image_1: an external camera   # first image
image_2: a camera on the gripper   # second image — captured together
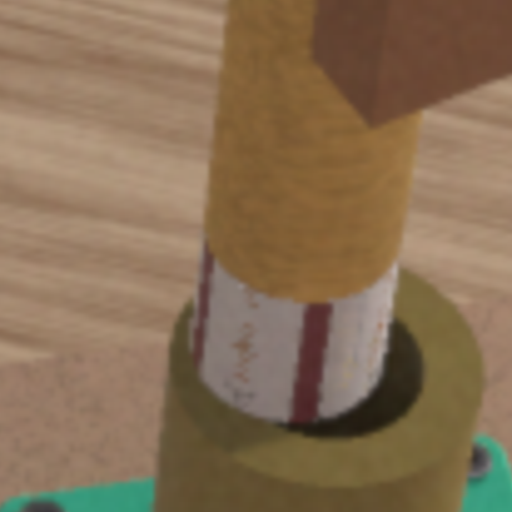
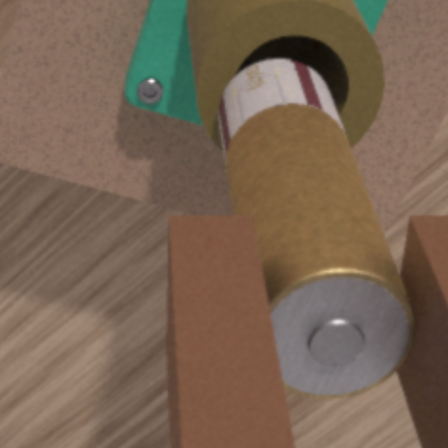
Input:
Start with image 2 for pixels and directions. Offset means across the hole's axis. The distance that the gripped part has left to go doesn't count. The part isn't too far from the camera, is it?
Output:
Yes, it is.
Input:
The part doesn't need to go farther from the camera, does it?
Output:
No, it doesn't.
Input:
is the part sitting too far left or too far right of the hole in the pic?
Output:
too far left
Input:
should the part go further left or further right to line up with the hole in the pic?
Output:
further right
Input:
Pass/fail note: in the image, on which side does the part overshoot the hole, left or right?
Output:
Left
